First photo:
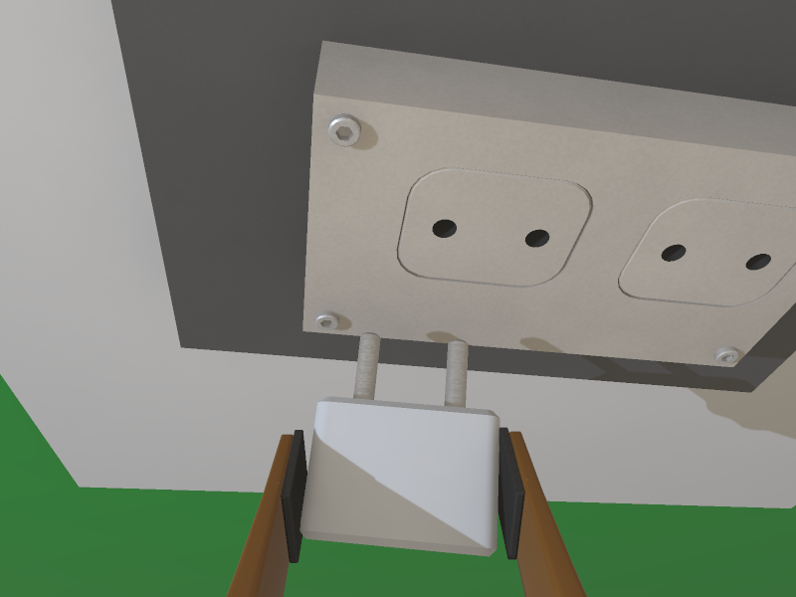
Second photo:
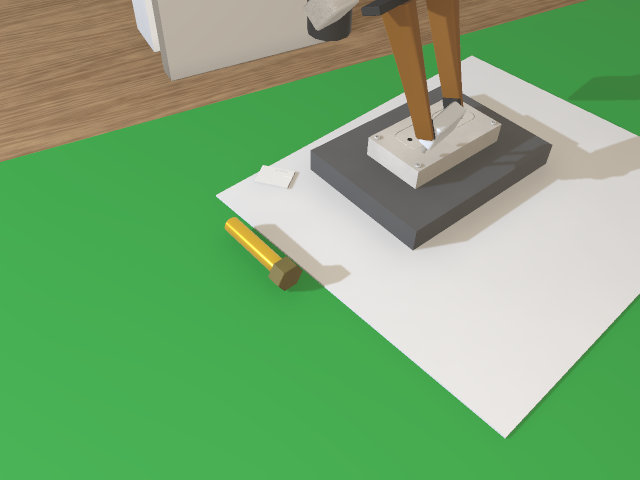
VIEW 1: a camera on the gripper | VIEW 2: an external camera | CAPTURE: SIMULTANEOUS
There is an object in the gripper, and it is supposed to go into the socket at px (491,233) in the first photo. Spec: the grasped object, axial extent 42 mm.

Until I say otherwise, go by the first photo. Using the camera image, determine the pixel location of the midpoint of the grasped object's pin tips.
[414, 338]
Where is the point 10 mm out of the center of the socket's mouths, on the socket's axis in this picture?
[497, 269]
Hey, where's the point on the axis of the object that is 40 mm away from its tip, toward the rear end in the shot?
[398, 536]
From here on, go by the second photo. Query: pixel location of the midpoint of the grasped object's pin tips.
[429, 145]
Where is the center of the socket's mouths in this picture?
[417, 135]
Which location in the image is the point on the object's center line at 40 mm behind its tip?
[447, 117]
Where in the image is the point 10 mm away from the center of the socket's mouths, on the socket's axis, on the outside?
[418, 126]
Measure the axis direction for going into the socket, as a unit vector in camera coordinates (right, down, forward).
[-0.02, 0.70, 0.72]
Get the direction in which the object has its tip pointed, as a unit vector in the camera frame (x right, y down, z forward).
[-0.20, 0.44, 0.88]
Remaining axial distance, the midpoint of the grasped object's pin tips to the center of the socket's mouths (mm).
8.8 mm
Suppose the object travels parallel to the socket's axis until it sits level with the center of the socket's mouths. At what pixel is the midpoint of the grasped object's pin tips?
[428, 153]
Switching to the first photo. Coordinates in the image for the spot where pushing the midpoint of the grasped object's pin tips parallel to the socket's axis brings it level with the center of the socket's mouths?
[413, 308]
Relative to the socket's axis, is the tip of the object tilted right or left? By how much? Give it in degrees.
Right, 8.1°
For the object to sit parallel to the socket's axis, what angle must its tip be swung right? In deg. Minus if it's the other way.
-8.1
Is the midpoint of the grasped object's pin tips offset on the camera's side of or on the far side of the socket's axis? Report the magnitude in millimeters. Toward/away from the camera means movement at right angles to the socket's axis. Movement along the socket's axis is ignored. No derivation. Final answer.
Far side, 20.1 mm
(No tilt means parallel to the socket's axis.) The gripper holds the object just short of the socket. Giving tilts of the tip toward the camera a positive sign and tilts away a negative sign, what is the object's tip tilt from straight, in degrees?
+18.8°
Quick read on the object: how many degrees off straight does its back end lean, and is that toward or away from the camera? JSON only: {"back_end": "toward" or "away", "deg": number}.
{"back_end": "away", "deg": 18.8}
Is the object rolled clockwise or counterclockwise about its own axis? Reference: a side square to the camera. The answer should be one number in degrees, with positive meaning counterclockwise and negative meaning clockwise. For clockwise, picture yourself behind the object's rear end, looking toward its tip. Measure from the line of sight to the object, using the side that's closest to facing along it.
0.9
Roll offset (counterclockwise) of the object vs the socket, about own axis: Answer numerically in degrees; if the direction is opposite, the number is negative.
8.4
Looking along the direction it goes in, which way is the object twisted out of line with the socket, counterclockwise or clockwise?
It's twisted 8.4° counterclockwise out of line.
